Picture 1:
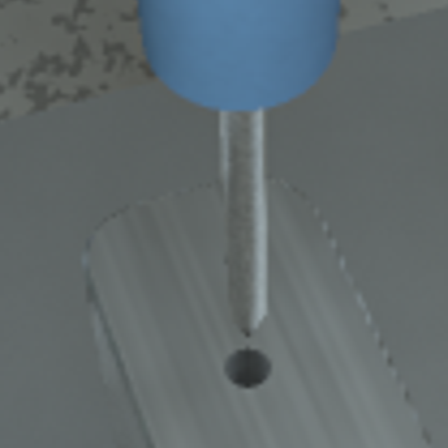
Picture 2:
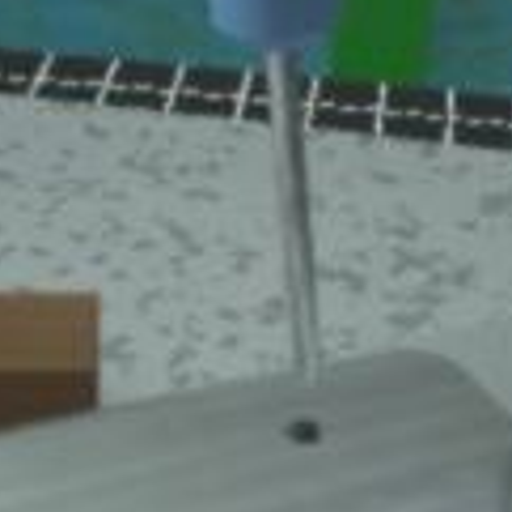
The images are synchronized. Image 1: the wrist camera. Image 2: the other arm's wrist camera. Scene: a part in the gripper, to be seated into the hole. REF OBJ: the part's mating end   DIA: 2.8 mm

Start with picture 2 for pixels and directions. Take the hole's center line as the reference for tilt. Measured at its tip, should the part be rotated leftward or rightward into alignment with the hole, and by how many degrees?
Leftward, 8°

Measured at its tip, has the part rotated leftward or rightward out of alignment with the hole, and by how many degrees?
Rightward, 8°

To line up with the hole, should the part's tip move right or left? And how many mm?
Left, 0.2 mm

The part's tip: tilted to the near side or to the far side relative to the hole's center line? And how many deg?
Far side, 1 degree

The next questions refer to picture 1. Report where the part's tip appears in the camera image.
x=247, y=335

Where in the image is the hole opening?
x=247, y=367

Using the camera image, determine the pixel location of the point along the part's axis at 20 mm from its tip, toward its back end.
x=244, y=207

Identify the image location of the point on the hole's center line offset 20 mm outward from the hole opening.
x=245, y=220

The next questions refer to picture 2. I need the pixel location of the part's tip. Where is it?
x=309, y=392

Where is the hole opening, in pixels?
x=304, y=432

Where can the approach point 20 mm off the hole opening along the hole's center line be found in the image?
x=317, y=252

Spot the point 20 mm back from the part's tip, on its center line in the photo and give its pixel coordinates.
x=294, y=209

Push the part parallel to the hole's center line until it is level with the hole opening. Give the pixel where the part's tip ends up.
x=306, y=432

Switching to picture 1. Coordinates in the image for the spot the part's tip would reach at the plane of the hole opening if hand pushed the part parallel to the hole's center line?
x=248, y=365
